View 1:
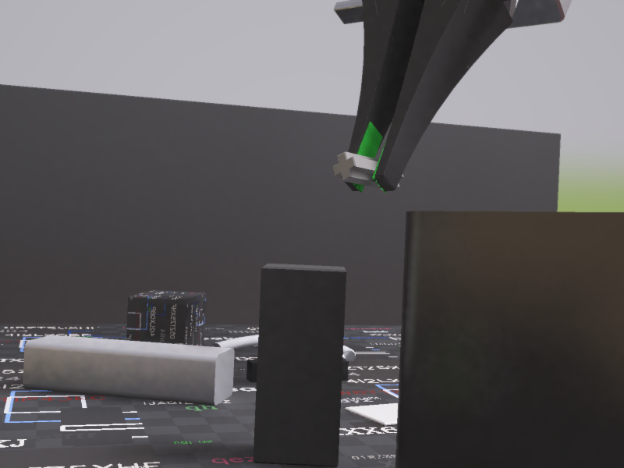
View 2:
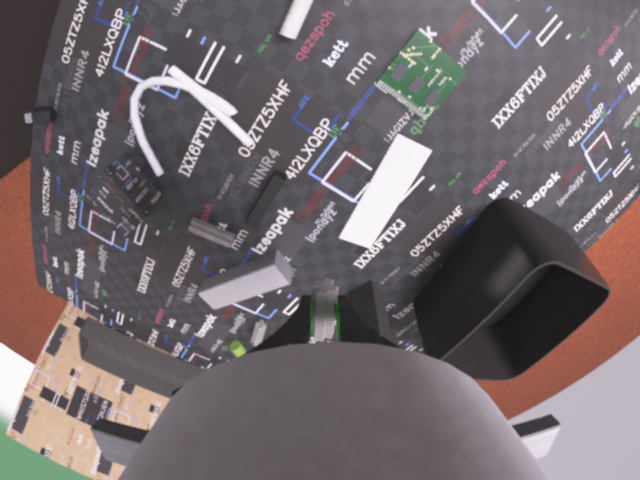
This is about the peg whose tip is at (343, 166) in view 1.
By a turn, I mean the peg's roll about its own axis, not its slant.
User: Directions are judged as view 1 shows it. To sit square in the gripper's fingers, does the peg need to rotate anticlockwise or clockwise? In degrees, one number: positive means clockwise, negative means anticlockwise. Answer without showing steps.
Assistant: 21
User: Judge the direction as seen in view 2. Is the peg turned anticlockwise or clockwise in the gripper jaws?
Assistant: Clockwise
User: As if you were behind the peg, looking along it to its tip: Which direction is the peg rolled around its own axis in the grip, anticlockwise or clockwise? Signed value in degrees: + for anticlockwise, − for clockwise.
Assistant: -21
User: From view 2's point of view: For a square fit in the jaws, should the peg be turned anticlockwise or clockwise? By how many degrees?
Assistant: 21° anticlockwise
